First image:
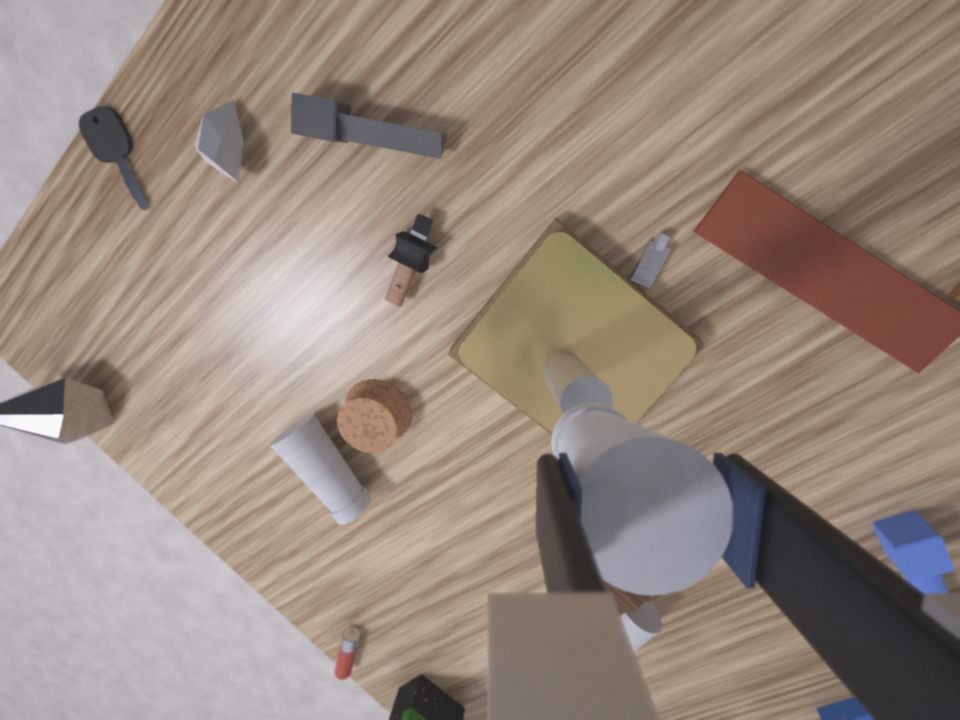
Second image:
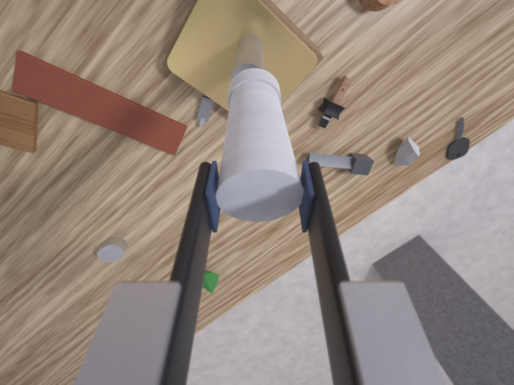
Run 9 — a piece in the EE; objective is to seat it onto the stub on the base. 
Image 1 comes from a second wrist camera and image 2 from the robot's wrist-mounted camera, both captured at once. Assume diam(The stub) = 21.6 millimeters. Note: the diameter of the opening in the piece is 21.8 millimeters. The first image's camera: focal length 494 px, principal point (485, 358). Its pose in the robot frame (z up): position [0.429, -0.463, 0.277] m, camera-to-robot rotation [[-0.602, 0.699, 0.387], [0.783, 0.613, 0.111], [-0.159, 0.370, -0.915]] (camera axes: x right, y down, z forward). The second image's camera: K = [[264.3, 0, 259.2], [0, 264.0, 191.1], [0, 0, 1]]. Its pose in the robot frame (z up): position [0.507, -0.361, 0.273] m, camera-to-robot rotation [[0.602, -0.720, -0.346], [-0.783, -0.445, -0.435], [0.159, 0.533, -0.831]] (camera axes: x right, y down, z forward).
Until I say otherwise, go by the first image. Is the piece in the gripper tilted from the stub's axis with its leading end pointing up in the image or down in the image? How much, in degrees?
down, 8 degrees
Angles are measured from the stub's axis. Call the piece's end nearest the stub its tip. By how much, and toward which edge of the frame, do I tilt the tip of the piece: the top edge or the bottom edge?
8° toward the top edge
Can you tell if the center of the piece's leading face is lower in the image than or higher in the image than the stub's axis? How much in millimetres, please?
lower, 5.7 mm
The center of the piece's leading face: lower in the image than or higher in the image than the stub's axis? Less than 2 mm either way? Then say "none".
lower
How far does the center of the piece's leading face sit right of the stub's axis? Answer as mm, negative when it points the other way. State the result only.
-4.4
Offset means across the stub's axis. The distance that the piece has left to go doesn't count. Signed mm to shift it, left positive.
-4.4 mm
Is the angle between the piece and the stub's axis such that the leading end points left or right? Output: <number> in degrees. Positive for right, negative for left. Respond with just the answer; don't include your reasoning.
+3
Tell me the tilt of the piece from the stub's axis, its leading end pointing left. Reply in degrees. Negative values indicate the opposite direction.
-3
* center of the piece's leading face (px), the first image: (591, 441)
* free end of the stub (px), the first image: (586, 402)
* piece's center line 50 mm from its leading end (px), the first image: (625, 484)
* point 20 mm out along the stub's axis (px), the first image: (597, 416)
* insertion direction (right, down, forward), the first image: [0.00, -0.18, 0.98]
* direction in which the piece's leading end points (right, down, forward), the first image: [0.04, -0.05, 1.00]
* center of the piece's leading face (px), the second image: (254, 92)
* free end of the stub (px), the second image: (248, 80)
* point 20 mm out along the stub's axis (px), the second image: (247, 94)
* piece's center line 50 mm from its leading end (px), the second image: (257, 158)
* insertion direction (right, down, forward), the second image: [0.00, -0.70, 0.72]
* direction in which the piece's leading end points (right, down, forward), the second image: [-0.04, -0.79, 0.61]
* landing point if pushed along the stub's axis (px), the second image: (254, 71)
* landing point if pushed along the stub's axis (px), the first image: (575, 415)
